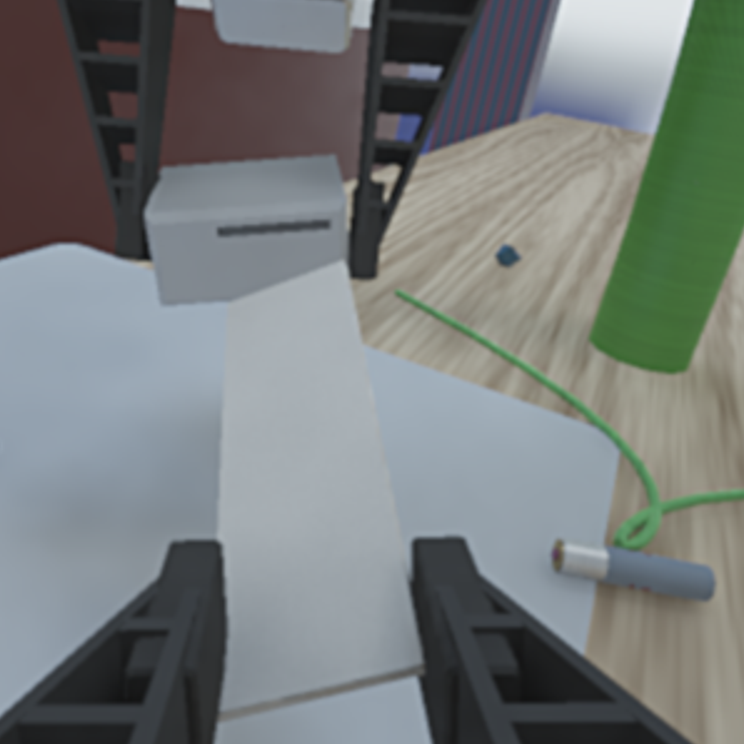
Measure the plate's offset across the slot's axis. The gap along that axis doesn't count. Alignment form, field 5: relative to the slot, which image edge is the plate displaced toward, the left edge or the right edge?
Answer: Right edge

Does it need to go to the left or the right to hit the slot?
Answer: left

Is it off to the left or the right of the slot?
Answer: right

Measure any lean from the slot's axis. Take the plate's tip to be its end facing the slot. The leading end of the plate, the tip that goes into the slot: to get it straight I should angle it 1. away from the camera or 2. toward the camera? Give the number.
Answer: 1

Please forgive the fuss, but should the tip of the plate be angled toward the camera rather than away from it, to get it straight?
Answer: No

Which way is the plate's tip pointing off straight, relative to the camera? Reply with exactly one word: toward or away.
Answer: toward

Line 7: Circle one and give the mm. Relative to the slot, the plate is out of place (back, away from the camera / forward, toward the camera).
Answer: Back, away from the camera, 3.6 mm

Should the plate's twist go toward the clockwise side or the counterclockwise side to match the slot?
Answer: clockwise

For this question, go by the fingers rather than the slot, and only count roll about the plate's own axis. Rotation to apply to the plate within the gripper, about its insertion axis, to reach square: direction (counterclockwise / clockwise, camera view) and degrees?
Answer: clockwise, 20.2°
